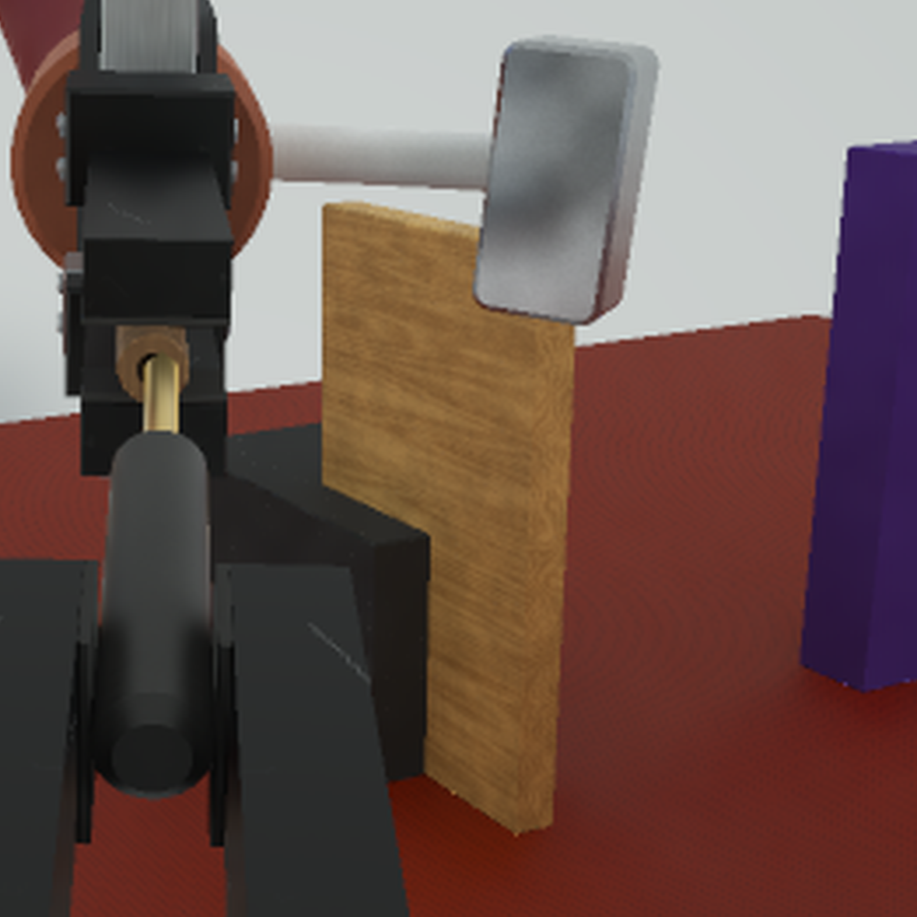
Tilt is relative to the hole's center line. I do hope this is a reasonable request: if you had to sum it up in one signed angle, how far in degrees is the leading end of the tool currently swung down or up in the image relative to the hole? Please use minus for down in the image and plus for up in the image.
+6°

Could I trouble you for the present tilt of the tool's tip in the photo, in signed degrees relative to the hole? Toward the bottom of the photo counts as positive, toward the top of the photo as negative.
-6°

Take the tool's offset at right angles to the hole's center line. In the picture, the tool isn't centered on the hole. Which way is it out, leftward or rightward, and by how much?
Rightward, 1 mm

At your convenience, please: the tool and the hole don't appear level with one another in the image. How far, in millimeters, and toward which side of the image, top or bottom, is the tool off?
Toward the top, 8 mm

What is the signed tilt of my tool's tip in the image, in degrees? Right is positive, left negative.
2°
